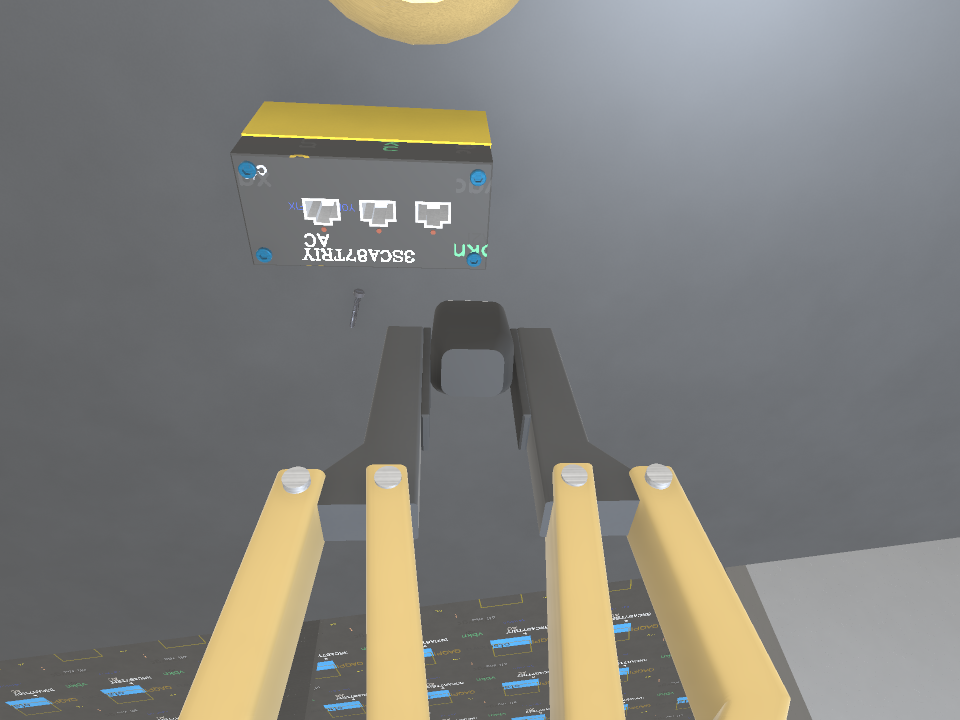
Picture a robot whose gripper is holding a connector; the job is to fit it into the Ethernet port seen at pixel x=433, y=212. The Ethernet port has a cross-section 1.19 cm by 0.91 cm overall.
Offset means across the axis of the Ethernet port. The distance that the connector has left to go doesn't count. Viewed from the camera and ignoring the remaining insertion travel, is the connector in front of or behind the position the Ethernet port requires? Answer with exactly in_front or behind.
in_front
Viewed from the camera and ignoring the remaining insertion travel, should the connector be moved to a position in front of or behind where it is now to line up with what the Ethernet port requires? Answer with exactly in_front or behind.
behind
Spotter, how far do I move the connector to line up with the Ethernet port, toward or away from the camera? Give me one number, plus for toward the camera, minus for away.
-10.4 mm
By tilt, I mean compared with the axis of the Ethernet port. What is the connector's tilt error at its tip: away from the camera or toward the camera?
The tip is off by 19° away from the camera.
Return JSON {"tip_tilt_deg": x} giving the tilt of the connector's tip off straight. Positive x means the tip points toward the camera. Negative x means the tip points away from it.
{"tip_tilt_deg": -19}
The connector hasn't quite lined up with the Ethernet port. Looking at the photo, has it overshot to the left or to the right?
It has overshot to the right.
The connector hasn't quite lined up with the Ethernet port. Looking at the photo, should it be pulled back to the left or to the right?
It should be pulled back to the left.
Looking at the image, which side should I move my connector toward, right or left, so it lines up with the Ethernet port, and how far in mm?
Left, 10.8 mm
